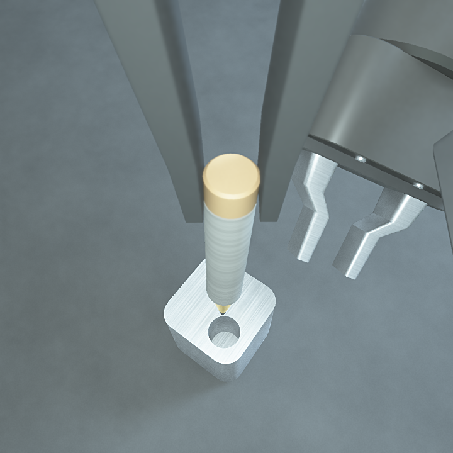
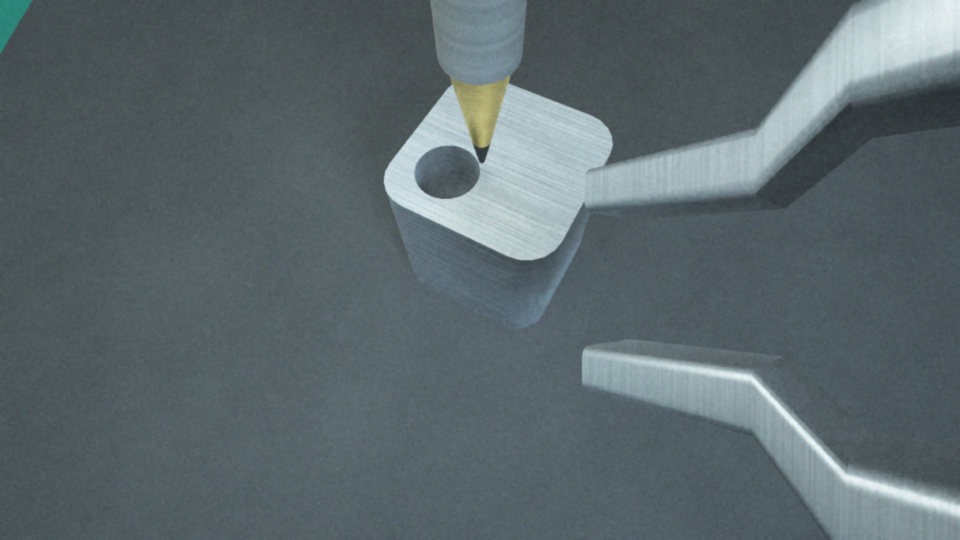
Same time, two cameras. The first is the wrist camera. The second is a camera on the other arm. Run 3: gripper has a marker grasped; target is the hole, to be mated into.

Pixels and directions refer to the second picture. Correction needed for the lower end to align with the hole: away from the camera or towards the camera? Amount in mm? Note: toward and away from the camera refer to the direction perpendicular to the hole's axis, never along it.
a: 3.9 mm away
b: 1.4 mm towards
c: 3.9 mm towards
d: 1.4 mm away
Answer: b

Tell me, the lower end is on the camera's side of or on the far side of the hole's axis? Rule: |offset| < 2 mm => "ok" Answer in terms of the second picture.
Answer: ok

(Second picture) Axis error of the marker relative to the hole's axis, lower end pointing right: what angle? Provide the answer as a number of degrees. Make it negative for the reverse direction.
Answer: 0

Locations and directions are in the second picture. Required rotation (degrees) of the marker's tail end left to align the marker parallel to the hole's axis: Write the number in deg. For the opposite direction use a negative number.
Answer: 0

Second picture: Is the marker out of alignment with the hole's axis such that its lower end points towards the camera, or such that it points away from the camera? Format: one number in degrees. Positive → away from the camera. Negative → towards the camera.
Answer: 3

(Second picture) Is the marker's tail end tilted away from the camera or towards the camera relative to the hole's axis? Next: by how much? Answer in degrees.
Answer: Towards, 3 deg

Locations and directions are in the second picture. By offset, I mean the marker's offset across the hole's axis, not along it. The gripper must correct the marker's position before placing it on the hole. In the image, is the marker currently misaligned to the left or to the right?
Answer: To the right

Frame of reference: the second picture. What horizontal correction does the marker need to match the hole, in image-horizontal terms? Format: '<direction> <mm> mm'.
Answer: left 10.0 mm
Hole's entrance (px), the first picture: (224, 331)
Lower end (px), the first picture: (222, 313)
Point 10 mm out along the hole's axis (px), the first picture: (223, 326)
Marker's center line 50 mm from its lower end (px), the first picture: (224, 279)
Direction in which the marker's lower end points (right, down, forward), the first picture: [-0.03, 0.52, 0.86]
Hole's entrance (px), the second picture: (447, 171)
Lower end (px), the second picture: (481, 160)
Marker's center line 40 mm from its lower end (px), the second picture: (479, 45)
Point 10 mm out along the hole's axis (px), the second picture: (444, 148)
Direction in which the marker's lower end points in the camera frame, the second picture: [0.02, 0.39, 0.92]
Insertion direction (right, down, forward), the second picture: [0.02, 0.43, 0.90]
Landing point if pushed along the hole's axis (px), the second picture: (482, 164)
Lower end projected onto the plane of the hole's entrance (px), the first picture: (222, 314)
